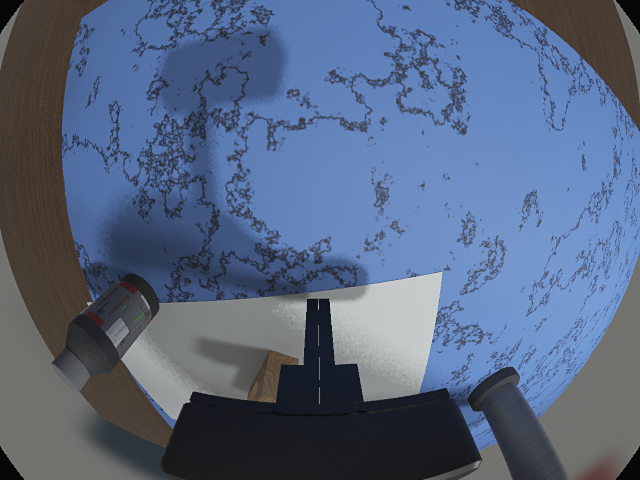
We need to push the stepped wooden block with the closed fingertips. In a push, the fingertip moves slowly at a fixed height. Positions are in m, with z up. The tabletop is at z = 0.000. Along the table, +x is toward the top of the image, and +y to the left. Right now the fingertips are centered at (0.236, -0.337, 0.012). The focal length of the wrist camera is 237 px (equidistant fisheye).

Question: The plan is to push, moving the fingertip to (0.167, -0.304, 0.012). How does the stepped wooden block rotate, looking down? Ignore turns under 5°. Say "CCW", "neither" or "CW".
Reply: neither

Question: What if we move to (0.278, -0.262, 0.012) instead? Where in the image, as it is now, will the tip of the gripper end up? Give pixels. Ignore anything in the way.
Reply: (208, 252)

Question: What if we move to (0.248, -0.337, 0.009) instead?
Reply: (318, 290)

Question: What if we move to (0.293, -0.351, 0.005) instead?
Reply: (339, 227)
